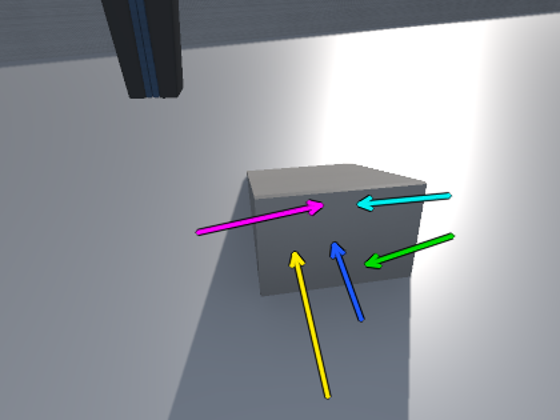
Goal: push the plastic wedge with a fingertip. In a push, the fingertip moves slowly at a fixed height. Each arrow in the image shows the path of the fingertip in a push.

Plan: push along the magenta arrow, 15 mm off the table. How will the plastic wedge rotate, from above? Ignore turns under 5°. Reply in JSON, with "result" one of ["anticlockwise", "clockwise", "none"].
{"result": "none"}
